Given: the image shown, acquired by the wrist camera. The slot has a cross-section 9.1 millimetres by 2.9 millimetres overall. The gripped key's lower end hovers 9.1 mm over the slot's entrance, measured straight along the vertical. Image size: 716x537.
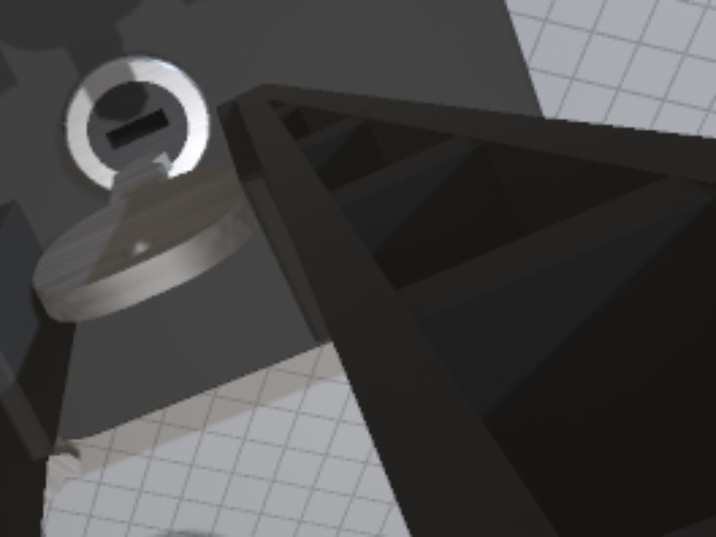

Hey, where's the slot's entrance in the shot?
[137, 129]

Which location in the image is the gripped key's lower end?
[146, 164]

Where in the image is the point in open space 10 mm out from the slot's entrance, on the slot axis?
[140, 155]

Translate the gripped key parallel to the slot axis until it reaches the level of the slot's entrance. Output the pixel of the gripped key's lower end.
[143, 140]

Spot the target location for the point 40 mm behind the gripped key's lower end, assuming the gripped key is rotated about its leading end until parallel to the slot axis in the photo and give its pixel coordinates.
[166, 318]

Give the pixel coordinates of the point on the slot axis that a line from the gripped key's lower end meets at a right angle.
[140, 152]

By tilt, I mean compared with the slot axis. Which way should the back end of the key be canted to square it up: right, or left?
It should be canted right.

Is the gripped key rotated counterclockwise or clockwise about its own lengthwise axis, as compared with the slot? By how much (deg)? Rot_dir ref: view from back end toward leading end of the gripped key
Counterclockwise, 1 deg

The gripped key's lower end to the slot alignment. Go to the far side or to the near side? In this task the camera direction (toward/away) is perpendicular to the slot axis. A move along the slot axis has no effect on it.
Near side

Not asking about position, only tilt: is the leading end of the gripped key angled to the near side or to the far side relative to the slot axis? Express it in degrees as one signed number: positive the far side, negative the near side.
8

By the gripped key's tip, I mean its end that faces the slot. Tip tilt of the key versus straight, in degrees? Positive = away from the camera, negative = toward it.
+8°

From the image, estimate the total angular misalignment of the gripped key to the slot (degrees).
8 deg
